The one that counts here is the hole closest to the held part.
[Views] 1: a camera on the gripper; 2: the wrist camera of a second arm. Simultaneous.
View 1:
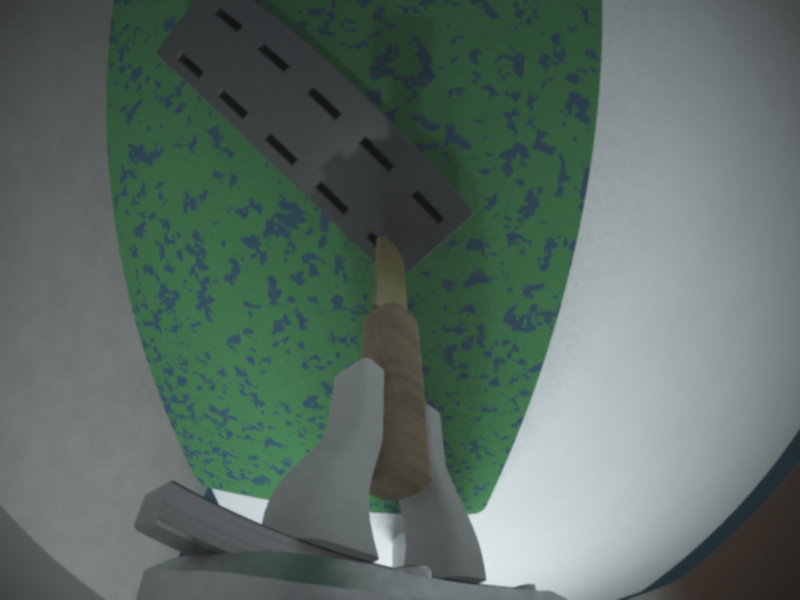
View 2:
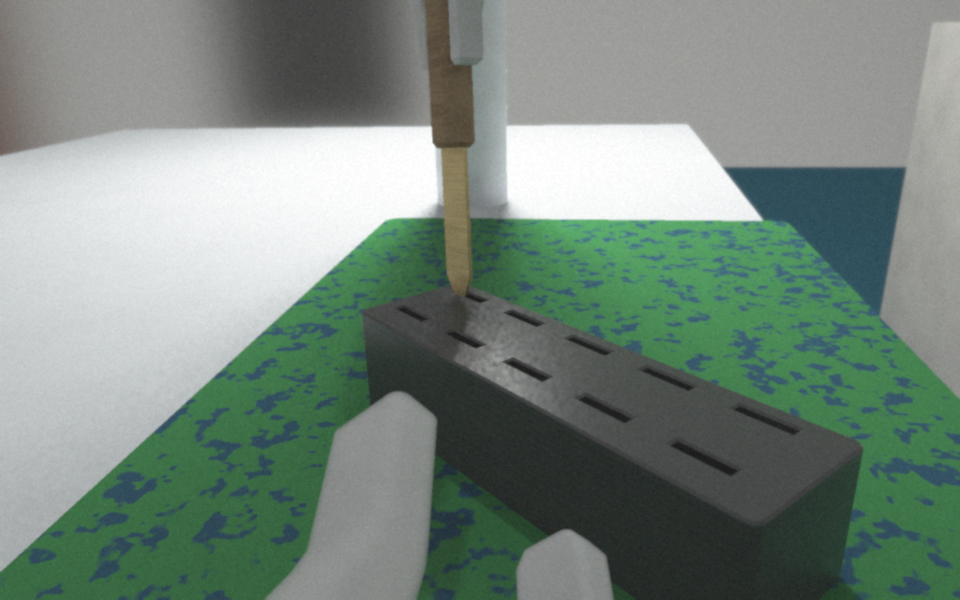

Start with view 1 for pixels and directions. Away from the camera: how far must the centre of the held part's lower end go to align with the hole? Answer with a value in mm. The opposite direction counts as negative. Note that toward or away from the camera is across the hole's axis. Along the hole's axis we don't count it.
4
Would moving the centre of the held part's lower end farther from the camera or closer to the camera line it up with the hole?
Farther
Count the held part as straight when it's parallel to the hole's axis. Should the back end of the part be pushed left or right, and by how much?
Left, 2°
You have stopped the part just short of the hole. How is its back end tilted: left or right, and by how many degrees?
Right, 2°
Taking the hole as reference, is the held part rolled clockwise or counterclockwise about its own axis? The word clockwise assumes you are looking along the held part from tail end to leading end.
Clockwise
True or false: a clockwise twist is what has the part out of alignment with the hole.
True
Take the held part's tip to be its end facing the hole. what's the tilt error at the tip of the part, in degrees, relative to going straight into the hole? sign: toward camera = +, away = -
+8°
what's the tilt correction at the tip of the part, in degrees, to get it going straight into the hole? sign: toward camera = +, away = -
-8°
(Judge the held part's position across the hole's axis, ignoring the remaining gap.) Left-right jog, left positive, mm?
3 mm
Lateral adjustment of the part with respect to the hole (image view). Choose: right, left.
Left
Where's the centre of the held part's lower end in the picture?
(390, 242)
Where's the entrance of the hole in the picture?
(383, 248)
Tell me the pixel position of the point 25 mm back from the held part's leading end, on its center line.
(390, 269)
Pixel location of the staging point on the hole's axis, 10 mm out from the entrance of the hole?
(382, 255)
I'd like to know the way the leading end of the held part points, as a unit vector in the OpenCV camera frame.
[0.00, -0.56, 0.83]
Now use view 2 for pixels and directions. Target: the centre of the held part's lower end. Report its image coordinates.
(460, 294)
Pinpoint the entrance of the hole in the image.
(470, 295)
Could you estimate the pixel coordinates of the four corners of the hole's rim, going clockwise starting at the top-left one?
(453, 291), (460, 289), (487, 300), (480, 302)
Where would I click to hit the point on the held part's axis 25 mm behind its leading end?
(457, 234)
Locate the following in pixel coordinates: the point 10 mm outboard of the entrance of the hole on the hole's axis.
(469, 272)
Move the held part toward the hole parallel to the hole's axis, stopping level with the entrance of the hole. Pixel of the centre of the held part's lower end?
(460, 298)
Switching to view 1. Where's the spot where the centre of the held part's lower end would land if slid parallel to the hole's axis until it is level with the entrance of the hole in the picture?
(390, 241)
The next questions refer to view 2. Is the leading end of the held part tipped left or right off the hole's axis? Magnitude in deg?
0°
